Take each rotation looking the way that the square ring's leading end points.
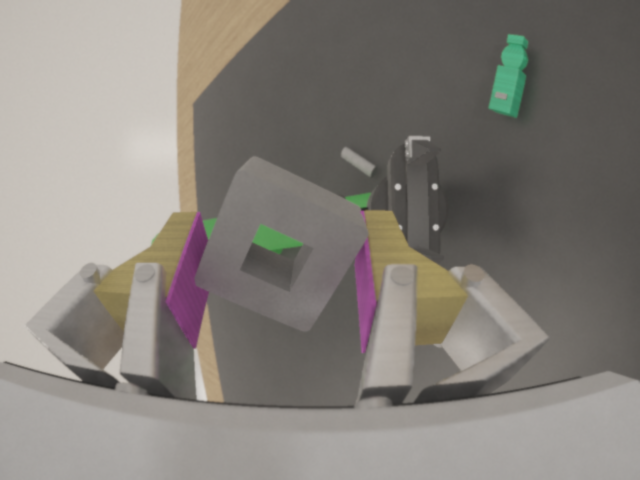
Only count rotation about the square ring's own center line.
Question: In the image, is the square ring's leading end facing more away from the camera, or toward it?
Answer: Away
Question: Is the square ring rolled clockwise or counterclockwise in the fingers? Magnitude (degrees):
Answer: Clockwise, 27°
